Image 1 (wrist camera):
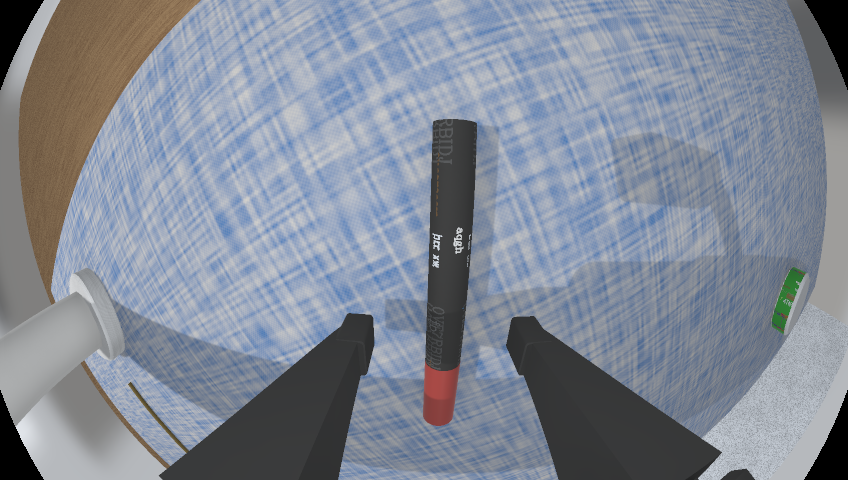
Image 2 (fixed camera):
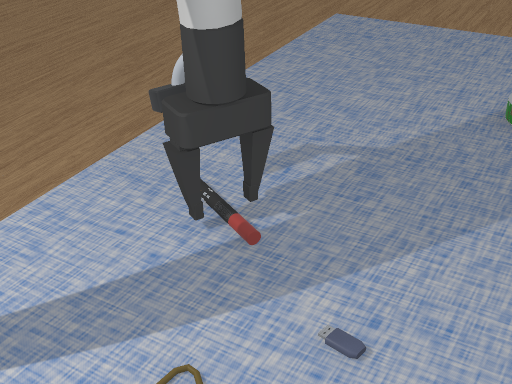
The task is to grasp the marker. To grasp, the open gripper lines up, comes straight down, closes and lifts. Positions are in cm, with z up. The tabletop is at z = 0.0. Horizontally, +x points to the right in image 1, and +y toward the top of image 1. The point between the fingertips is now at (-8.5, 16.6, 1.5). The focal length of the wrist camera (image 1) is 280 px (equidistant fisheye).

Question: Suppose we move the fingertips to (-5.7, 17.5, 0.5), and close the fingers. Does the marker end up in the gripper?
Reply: No

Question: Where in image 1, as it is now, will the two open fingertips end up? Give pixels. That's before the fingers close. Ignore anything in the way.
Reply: (443, 302) and (561, 300)

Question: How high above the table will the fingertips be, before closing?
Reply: 0.5 cm
